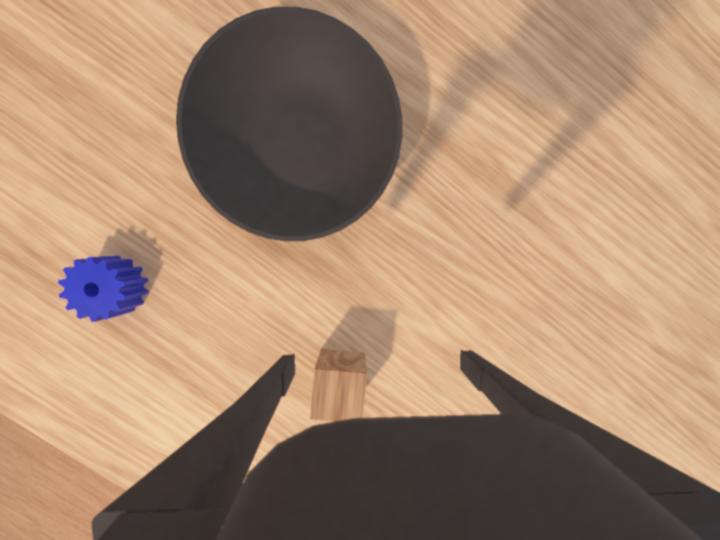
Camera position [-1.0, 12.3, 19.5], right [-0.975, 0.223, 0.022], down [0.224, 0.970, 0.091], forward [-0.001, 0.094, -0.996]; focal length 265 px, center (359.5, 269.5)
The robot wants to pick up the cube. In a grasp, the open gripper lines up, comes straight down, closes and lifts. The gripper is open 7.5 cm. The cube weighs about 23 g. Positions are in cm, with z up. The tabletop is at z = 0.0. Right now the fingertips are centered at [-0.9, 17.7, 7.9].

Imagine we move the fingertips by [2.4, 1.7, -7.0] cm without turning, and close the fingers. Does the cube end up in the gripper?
No.

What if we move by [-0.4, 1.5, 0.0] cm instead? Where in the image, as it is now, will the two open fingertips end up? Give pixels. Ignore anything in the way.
[312, 392] and [474, 388]

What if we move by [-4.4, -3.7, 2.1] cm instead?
[376, 266] and [581, 262]

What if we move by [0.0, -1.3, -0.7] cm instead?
[291, 330] and [448, 326]

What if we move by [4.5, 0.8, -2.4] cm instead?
[228, 375] and [366, 371]

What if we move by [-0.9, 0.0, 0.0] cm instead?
[315, 358] and [479, 355]

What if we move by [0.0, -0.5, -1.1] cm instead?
[297, 343] and [449, 340]

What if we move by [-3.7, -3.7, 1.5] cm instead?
[357, 267] and [549, 264]
